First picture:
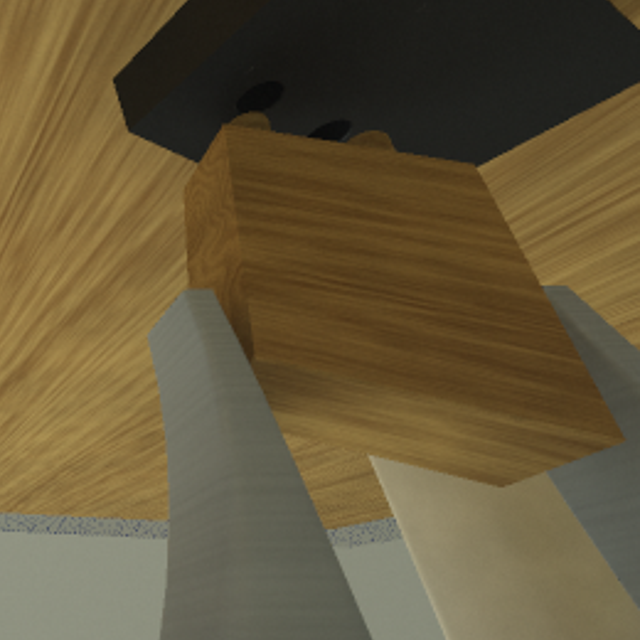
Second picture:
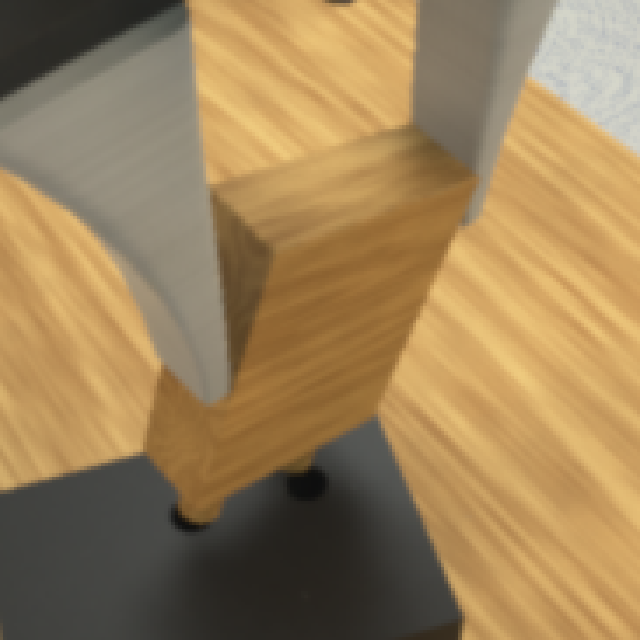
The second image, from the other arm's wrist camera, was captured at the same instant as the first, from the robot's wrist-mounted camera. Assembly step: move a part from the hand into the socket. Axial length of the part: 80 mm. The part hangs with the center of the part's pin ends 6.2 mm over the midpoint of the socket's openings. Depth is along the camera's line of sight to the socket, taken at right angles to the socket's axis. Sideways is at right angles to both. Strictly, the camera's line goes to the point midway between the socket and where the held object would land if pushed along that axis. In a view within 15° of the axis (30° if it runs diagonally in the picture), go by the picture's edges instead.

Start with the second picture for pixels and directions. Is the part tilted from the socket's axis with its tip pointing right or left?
left
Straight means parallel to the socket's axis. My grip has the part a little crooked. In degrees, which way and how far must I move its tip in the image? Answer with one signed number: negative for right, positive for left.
-17.1°
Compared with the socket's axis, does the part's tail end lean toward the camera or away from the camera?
away
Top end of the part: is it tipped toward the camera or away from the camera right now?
away
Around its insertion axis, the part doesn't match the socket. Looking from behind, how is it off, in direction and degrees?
Counter-clockwise by 24.1°
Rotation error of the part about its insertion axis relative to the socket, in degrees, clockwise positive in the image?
-24.1
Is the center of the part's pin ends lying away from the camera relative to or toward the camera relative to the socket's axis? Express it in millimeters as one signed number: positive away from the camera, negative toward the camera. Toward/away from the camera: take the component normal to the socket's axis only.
0.0
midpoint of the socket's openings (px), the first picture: (294, 118)
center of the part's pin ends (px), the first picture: (304, 136)
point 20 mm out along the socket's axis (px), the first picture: (325, 179)
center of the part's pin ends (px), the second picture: (246, 482)
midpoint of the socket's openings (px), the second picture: (249, 498)
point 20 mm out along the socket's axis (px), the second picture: (240, 443)
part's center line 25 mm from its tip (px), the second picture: (272, 403)
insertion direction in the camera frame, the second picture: [-0.02, 0.57, 0.82]
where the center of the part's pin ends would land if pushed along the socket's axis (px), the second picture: (248, 498)
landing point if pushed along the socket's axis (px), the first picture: (295, 118)
